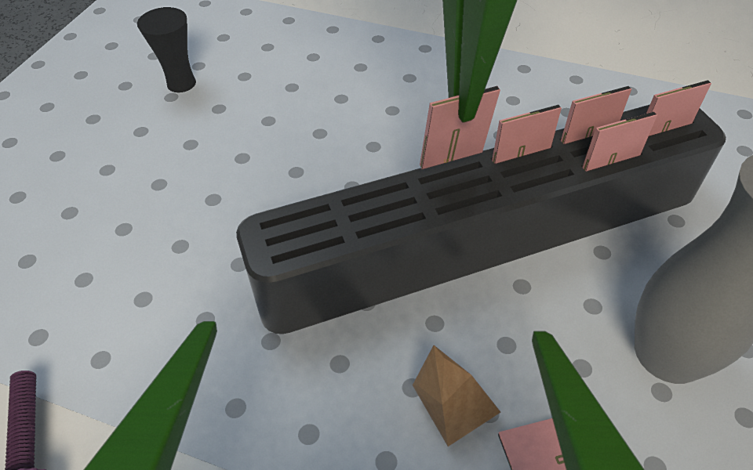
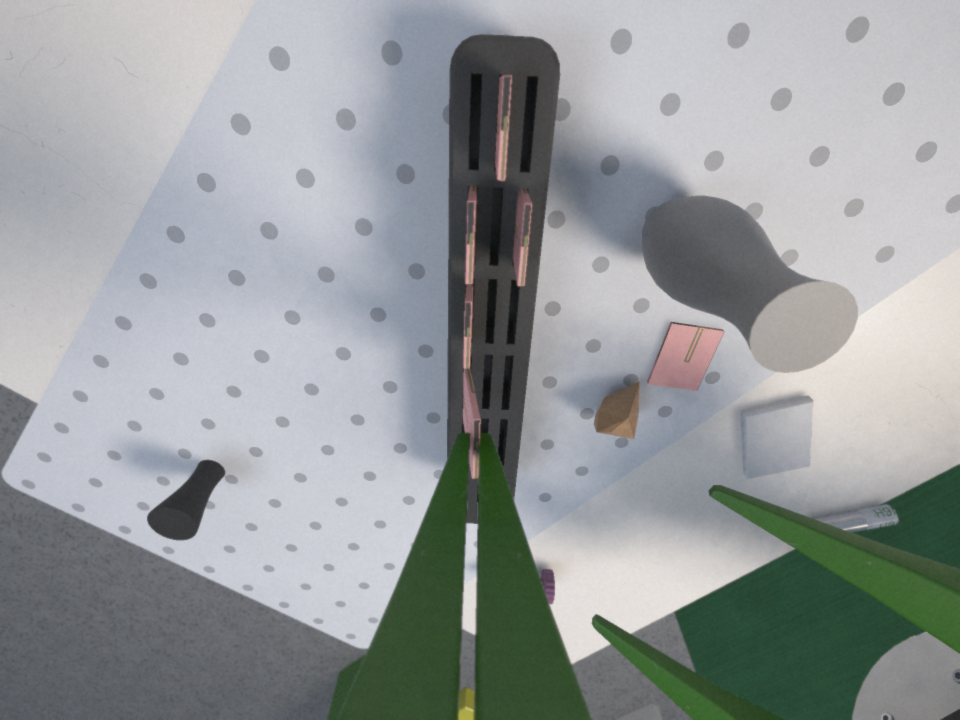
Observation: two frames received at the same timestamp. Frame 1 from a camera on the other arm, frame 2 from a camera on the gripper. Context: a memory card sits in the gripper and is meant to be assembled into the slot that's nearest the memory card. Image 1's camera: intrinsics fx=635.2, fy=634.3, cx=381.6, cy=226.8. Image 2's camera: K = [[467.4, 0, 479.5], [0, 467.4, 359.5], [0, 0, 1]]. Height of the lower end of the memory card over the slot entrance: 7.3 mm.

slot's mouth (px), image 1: [450, 172]
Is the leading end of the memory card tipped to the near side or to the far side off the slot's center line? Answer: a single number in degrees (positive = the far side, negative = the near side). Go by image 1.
6.3
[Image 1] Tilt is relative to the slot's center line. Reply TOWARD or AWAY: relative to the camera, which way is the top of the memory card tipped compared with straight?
TOWARD
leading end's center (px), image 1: [451, 158]
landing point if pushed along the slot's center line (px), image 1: [449, 173]
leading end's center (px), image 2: [466, 393]
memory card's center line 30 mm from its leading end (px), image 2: [475, 446]
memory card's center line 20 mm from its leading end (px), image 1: [459, 121]
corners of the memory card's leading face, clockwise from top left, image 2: [463, 366], [469, 365], [468, 419], [463, 419]
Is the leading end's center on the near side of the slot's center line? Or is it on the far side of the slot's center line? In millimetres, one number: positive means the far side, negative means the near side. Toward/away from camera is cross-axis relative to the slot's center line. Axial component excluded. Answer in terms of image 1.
0
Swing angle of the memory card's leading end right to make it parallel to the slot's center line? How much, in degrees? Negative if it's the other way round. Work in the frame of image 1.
4.2
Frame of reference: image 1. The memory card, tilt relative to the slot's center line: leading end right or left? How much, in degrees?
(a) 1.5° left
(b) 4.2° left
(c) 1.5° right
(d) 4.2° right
b
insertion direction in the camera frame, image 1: [0.01, 0.63, 0.77]
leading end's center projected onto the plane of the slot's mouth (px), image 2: [466, 382]
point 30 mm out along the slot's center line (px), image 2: [463, 431]
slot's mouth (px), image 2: [466, 382]
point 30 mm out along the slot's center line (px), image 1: [457, 109]
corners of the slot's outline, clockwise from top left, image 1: [417, 178], [479, 161], [483, 166], [420, 184]
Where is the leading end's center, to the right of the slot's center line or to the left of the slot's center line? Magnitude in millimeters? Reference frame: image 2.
0 mm
